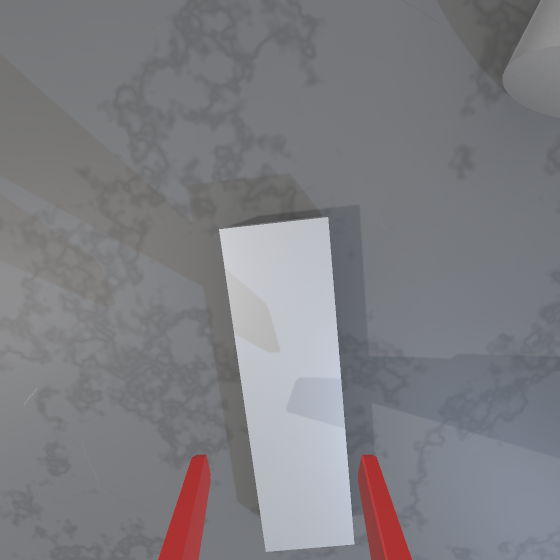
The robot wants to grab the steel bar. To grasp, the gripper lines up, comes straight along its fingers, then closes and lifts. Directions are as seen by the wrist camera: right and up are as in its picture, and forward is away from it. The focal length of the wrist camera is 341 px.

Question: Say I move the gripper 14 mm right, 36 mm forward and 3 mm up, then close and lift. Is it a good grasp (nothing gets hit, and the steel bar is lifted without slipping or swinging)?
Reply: No.
